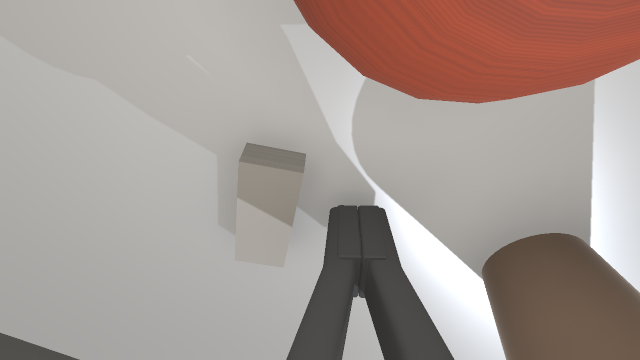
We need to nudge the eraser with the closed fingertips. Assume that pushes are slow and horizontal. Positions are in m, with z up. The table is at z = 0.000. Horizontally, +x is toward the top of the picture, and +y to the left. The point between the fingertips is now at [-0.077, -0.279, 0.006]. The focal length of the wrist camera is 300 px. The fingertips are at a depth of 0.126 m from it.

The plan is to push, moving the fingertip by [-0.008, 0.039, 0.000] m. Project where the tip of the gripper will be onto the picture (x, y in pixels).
[265, 236]

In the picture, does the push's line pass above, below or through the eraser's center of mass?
Below it

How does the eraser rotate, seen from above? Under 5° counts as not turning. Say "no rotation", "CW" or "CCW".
CW

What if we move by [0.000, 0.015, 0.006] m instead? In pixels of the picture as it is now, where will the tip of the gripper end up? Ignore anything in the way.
[320, 235]
